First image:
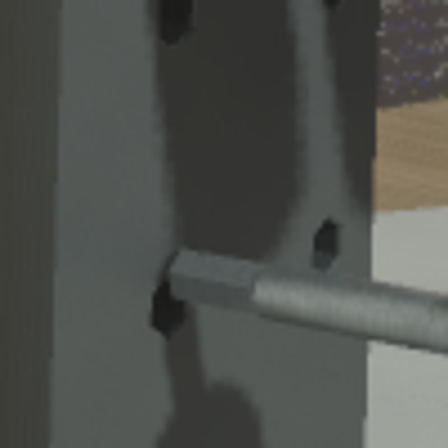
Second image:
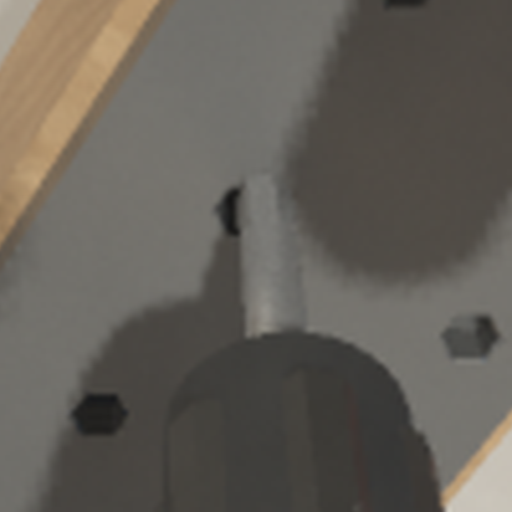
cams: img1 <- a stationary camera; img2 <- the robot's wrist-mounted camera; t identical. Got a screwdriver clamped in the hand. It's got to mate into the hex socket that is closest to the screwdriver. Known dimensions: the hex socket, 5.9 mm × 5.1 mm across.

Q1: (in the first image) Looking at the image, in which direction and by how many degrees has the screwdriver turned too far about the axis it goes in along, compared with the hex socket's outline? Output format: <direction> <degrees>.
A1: counterclockwise 14
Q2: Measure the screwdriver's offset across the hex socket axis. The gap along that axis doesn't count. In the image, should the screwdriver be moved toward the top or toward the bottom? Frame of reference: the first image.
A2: Bottom
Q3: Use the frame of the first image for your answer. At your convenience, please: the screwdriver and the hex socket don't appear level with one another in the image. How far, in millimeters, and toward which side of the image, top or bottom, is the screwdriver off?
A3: Toward the top, 3.1 mm
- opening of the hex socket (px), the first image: [170, 305]
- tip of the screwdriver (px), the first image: [181, 273]
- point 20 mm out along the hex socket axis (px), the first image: [347, 342]
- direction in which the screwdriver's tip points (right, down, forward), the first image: [-0.89, -0.07, 0.46]
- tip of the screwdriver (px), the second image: [264, 193]
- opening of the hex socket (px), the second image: [244, 213]
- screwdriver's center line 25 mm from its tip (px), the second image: [277, 328]
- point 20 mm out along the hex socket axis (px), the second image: [249, 316]
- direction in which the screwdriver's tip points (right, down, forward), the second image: [0.00, -0.54, 0.84]
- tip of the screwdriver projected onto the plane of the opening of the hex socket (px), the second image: [264, 188]
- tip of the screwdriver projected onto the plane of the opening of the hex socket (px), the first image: [172, 271]
